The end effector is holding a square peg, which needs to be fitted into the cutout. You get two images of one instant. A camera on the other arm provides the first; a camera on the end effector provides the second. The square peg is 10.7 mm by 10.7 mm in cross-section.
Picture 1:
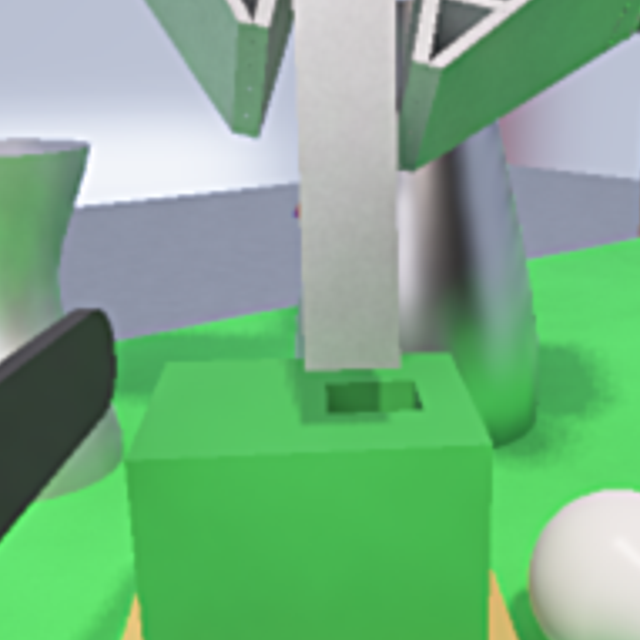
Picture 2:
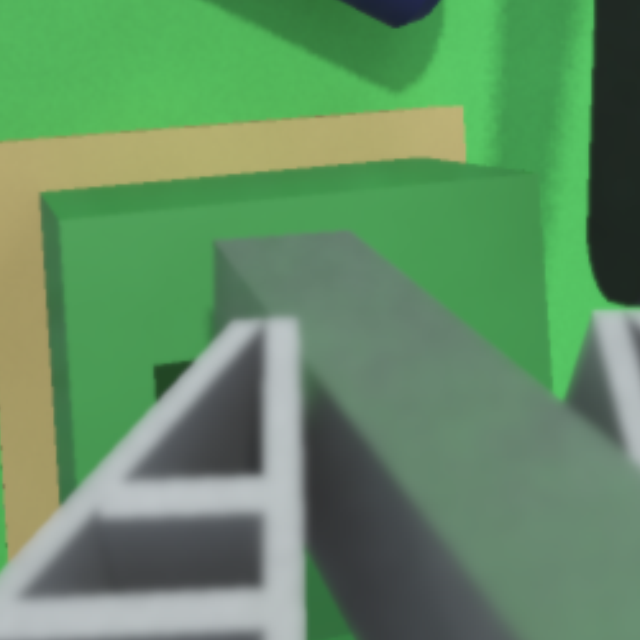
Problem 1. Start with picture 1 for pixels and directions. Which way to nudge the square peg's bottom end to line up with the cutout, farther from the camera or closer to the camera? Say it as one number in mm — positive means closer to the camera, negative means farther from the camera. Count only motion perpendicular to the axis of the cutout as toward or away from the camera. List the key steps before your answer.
Picture 1: leading end at (352, 361), cutout at (372, 396)
Picture 2: leading end at (282, 303), cutout at (232, 429)
Let g be the gap along the axis, d the offset away from picture 1's camera, and s the offset to the right in picture 1
s ≈ -2.5 mm
In picture 1 it looks 4.2 mm out along the axis: 0.95 g + 0.33 d = 4.2
In picture 2 it looks -4.8 mm out along the axis: 0.31 g + 0.77 d - 0.56 s = -4.8
Solving: g = 8.4 mm, d = -11.4 mm
Answer: -11.4
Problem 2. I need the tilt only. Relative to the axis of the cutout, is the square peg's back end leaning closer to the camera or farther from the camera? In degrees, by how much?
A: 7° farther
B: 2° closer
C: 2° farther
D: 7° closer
A
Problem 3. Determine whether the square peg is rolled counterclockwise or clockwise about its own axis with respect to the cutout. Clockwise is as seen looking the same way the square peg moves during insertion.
clockwise
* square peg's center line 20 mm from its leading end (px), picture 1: (348, 188)
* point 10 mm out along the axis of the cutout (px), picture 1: (371, 322)
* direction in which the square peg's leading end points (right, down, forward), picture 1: [0.01, 0.98, 0.18]
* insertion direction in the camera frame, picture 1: [0.00, 0.95, 0.30]
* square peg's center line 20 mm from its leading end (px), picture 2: (356, 392)
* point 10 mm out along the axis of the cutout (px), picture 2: (258, 461)
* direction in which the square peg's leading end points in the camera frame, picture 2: [-0.32, -0.10, 0.94]
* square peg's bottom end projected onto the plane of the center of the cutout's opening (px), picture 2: (259, 287)
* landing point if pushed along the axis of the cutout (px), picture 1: (353, 427)
